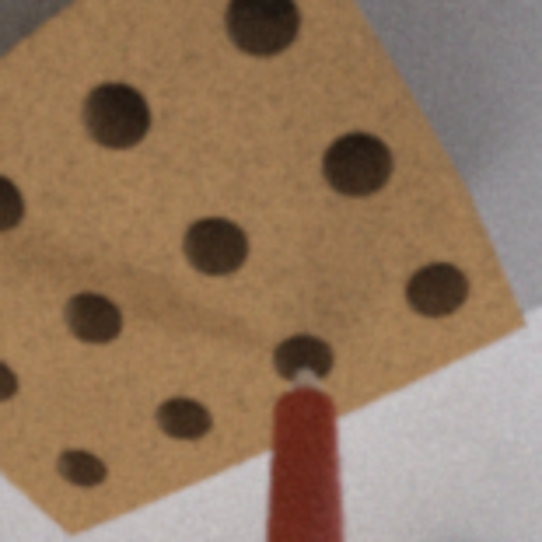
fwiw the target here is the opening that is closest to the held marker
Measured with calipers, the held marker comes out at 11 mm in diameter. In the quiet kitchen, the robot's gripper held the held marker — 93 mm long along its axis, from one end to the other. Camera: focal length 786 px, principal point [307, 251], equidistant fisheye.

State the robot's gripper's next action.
Swing the held marker's tail end 5.4° farther from the camera, pivoting on its leading end. Then guide it straight in.
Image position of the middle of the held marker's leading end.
[305, 364]
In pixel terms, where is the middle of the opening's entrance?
[303, 359]
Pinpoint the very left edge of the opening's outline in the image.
[271, 359]
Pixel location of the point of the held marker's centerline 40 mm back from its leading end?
[305, 507]
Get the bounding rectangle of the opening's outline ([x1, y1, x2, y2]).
[271, 334, 334, 384]
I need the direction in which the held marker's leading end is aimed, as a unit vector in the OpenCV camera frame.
[0.00, -0.40, 0.92]
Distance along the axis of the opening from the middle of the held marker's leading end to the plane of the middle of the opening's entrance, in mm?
1.4 mm
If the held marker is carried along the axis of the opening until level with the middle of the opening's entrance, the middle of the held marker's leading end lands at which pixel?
[305, 360]
